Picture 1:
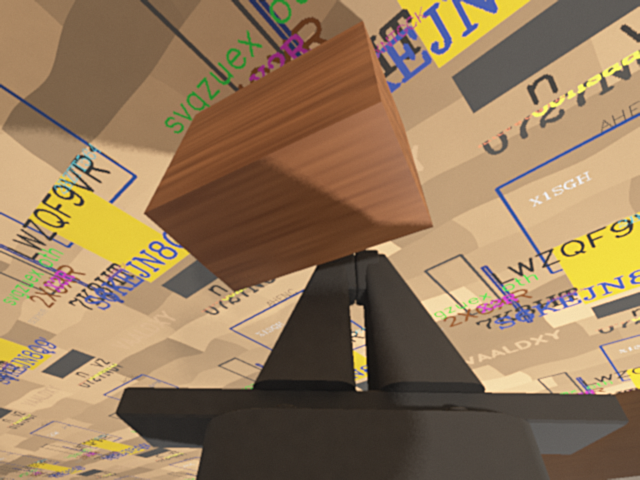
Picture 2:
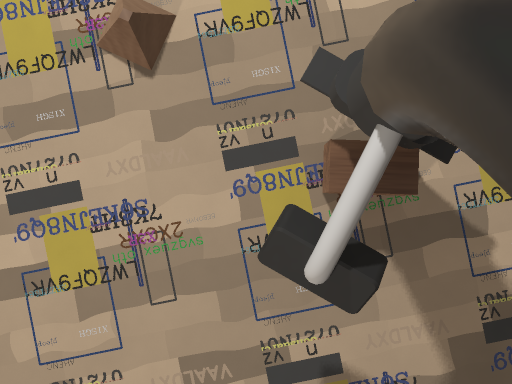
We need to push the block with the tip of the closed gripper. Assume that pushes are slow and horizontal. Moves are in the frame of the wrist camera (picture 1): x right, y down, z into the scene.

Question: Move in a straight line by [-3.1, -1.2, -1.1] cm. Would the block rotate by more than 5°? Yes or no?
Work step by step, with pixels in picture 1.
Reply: The push goes from [353, 258] to [252, 220].
In picture 1, it goes mostly left.
The center of mass is at [296, 162]. Projected to the push's height, it's at [294, 180].
The push's line passes below the center of mass.
Pushing left, below the center of mass, turns it clockwise.
Answer: Yes

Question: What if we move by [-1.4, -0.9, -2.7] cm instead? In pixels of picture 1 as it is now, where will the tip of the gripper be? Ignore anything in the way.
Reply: [306, 228]

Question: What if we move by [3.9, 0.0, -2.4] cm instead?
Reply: [511, 263]

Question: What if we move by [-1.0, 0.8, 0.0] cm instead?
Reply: [324, 283]

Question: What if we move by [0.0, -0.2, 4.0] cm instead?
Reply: [345, 249]
